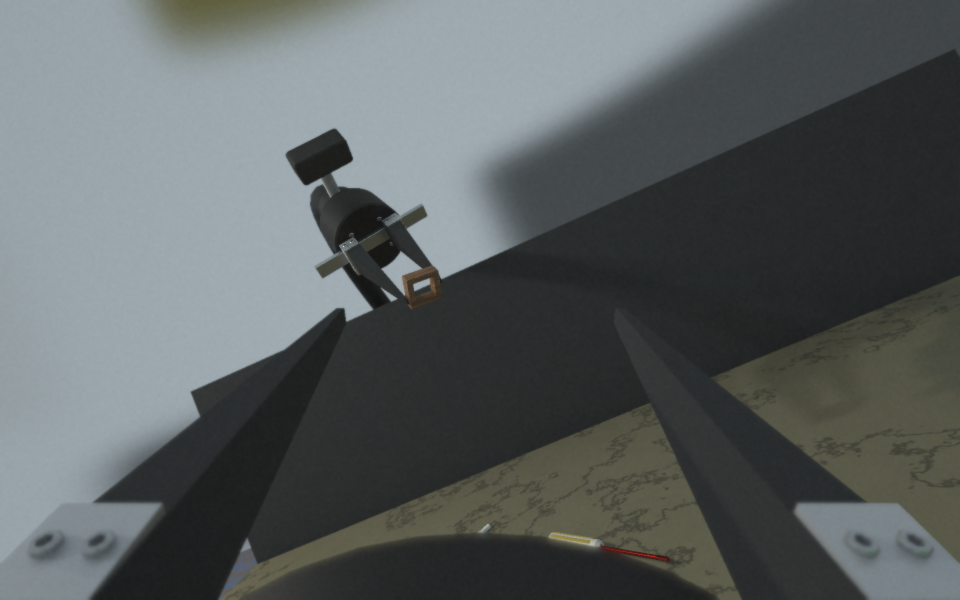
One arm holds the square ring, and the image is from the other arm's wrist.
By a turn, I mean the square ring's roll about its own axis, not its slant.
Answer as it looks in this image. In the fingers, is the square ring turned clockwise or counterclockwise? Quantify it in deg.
clockwise, 15°
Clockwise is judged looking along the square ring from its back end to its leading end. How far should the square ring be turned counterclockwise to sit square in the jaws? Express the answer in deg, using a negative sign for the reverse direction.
-15
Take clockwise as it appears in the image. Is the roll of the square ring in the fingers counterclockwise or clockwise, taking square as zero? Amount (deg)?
clockwise, 15°
